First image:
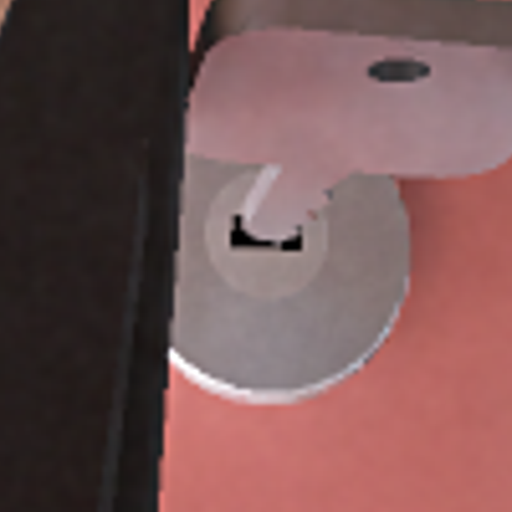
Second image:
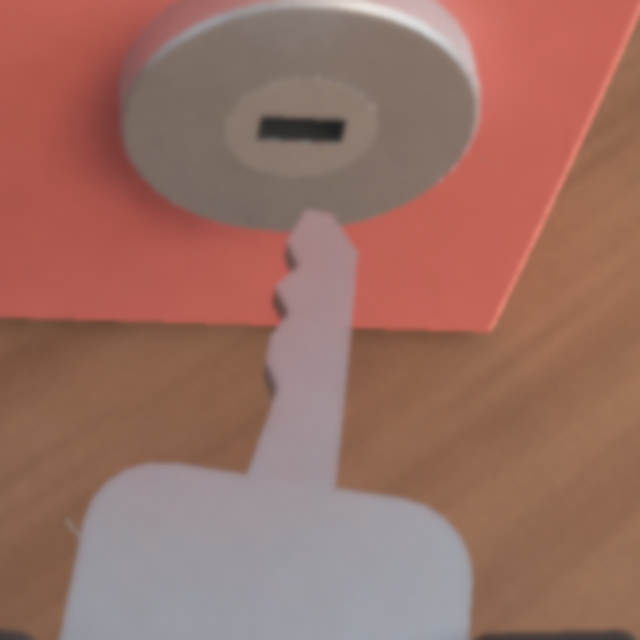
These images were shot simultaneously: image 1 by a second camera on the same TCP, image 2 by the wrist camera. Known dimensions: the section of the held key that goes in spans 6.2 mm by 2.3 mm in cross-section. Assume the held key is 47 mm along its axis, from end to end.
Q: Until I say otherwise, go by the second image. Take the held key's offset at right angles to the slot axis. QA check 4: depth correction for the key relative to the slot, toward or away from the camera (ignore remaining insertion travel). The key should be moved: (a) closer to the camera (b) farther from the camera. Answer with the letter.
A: b
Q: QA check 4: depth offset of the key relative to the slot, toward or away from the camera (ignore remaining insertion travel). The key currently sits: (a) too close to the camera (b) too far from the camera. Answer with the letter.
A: a
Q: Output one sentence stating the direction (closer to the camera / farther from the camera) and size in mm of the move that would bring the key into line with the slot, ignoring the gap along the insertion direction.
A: Move it 2 mm farther from the camera.
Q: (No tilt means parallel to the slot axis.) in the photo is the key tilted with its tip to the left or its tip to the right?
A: right
